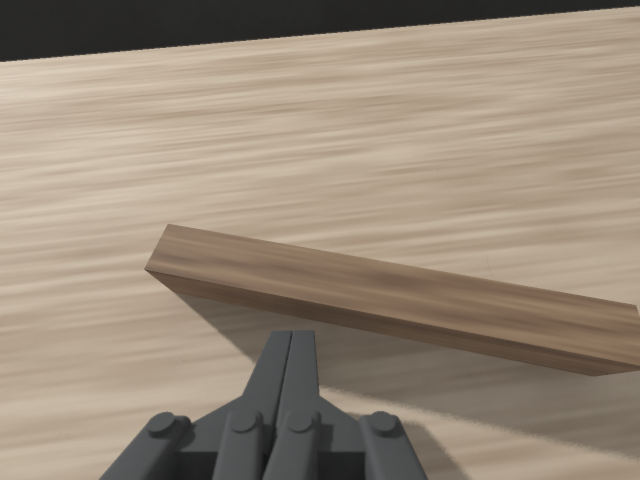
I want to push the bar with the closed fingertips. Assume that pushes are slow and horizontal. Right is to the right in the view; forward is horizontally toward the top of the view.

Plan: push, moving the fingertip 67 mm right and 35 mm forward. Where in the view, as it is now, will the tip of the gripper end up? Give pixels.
[481, 259]

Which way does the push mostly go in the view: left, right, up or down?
right

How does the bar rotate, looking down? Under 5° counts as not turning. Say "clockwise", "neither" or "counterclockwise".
counterclockwise

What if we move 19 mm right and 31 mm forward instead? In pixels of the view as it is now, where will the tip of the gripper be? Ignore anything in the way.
[348, 271]
